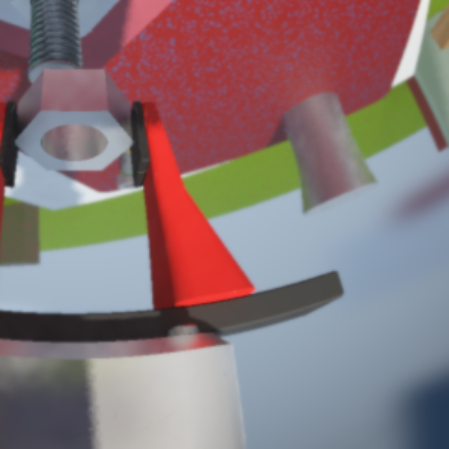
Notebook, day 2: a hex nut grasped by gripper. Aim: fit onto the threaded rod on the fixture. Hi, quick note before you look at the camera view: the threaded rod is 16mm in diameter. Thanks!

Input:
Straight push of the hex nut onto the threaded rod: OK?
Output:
Not yet. Tilt the hex nut's rear end 2.6° right and 11.2° farther from the camera, pivoting on its leading end. Move the hex nut 5 mm left and 2 mm farther from the camera. Then slide it straight on.
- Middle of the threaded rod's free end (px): [55, 78]
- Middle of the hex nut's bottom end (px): [74, 102]
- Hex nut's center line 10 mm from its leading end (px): [74, 132]
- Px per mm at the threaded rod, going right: 3.5
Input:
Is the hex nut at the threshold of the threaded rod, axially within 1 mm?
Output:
No
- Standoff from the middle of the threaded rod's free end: 9 mm
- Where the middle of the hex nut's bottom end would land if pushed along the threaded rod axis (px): [72, 74]
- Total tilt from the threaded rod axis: 11.5°
